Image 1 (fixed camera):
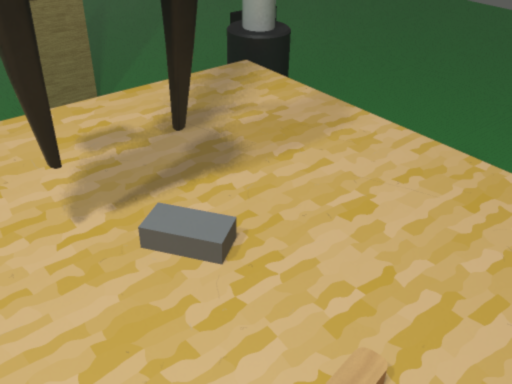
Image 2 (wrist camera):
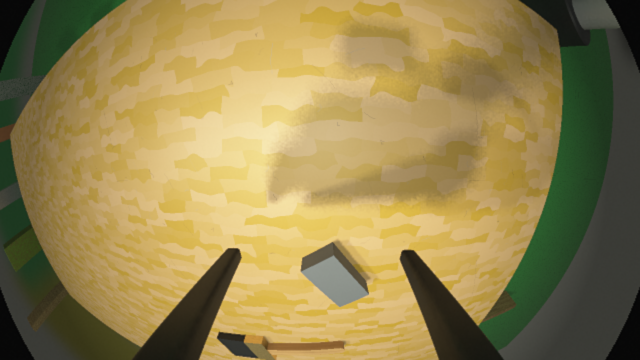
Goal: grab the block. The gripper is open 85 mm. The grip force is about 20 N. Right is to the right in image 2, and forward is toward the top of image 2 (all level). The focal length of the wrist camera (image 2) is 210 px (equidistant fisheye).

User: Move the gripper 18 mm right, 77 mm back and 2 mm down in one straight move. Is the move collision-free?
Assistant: Yes.

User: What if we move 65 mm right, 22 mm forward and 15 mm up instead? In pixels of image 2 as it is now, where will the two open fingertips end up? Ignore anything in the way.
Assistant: (375, 239) and (513, 224)

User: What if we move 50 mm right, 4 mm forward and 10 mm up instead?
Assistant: (336, 264) and (482, 249)
